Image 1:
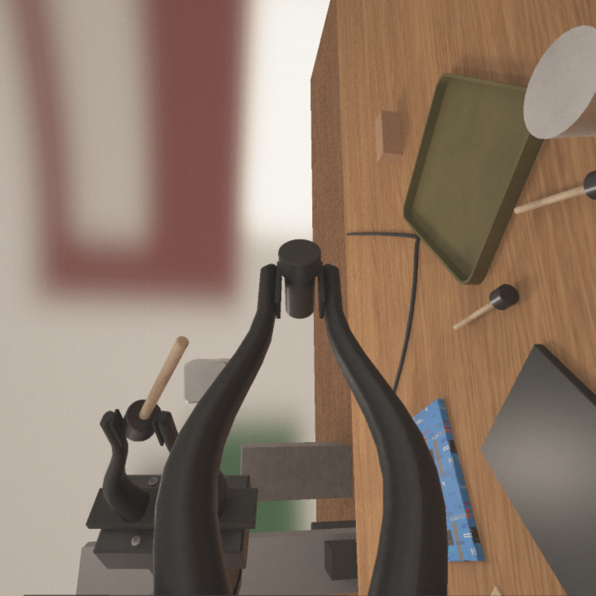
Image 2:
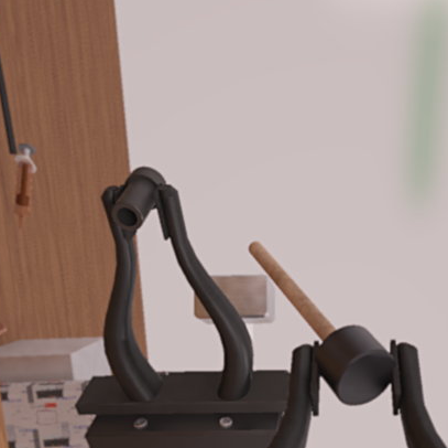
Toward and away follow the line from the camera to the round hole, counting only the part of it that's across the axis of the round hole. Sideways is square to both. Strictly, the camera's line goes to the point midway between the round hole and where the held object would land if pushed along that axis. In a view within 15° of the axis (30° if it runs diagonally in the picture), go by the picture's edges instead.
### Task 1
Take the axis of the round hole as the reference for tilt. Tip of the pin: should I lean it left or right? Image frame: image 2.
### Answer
Right.
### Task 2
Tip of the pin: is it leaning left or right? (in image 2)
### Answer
Left.
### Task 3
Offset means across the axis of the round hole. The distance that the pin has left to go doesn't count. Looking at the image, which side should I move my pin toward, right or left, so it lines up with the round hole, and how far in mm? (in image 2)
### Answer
Left, 36.3 mm
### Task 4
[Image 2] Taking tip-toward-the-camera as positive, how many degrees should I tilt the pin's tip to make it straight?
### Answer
17 degrees
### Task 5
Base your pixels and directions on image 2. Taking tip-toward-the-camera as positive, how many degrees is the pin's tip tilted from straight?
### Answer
-17 degrees
